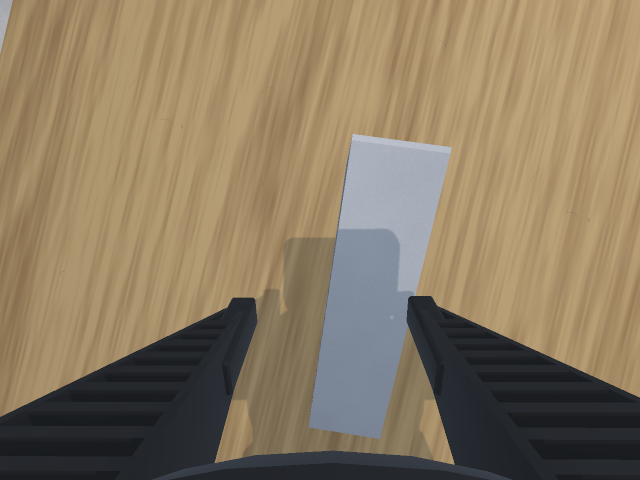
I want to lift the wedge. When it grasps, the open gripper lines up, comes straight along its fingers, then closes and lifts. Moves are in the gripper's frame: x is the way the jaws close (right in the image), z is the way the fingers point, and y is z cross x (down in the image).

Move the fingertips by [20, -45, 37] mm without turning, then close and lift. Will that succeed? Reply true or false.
true
